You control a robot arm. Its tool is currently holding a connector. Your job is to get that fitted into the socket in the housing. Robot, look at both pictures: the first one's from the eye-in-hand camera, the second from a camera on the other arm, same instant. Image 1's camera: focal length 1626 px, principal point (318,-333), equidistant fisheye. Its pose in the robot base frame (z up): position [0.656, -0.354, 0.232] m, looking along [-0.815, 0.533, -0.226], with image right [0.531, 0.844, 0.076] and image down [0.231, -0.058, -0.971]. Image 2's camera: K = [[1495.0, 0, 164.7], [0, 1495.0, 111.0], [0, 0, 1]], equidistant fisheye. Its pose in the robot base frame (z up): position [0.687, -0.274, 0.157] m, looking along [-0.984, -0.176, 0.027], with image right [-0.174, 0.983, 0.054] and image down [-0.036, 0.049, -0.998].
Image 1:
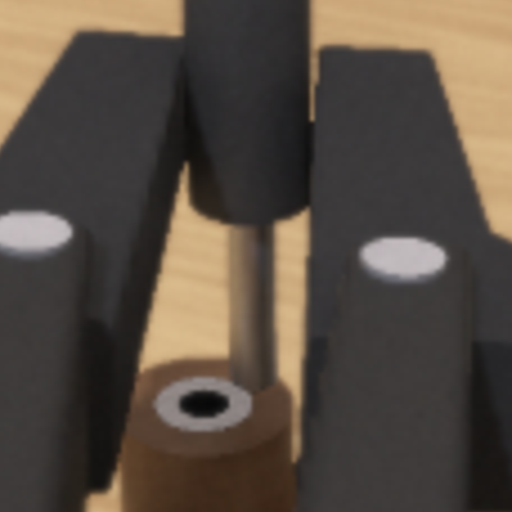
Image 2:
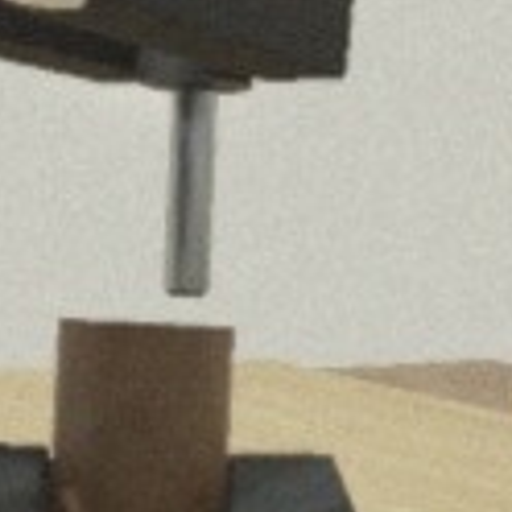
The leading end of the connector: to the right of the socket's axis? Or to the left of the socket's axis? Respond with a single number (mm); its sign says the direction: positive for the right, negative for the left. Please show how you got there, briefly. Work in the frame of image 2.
Tip at (185,297), socket at (146,322)
Gap along the axis ≈ 2.2 mm
Pushed straight in, it lands at (184,324)
Its miss has a component of 37.7 px to the right
Scale that way ≈ 11.78 px/mm
Offset = 37.7 / 11.78 = 3.2 mm
Final answer: 3.2

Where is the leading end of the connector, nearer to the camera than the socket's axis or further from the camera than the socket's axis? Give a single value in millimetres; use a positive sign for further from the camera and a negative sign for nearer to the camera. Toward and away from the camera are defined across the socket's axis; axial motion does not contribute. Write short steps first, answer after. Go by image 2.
Image 2: tip at (185,297), socket at (146,322)
Image 1: tip at (254,383), socket at (203,404)
Let g be the gap along the axis, d the offset away from image 2's camera, and s the offset to the right in image 2
s ≈ 3.2 mm
In image 2 it looks 2.2 mm out along the axis: 1.0 g = 2.2
In image 1 it looks 4.3 mm across the axis (right is positive): -0.6 d + 0.8 s = 4.3
Solving: g = 2.2 mm, d = -2.9 mm
Final answer: -2.9

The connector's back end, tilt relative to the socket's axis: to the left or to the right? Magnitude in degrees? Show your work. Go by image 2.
Tip at (185,297)
10 mm back along its center line: (191,179)
If it were straight, that would be at (191,179)
The difference has a component of 0.0 px to the right
At about 11.82 px/mm, that's 0.0 / 11.82 = 0.0 mm
Its back end leans asin(0.0 / 10) = 0° that way
Final answer: 0°
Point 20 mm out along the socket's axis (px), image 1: (196,199)
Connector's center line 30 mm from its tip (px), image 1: (247,59)
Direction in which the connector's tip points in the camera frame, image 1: [0.00, 0.99, 0.15]
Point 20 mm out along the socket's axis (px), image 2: (157,92)
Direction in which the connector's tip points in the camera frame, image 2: [-0.05, 0.99, -0.14]
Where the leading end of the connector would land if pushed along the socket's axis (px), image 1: (254,404)
